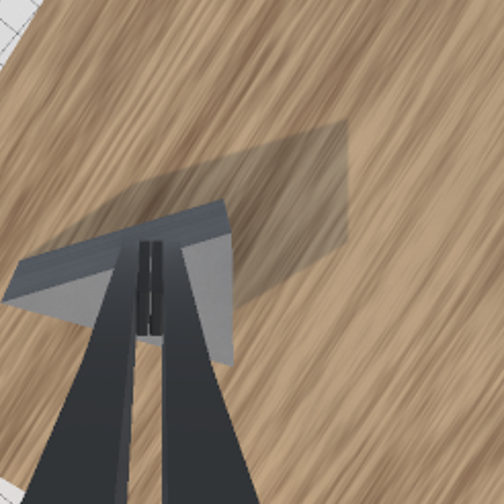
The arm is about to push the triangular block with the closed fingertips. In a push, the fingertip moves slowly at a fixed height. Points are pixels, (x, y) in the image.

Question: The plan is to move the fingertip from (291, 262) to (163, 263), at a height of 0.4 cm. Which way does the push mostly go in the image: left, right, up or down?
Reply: left

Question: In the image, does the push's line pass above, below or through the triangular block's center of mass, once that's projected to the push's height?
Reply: Through it

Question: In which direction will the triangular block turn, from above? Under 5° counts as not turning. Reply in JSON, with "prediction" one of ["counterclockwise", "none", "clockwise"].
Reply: {"prediction": "none"}
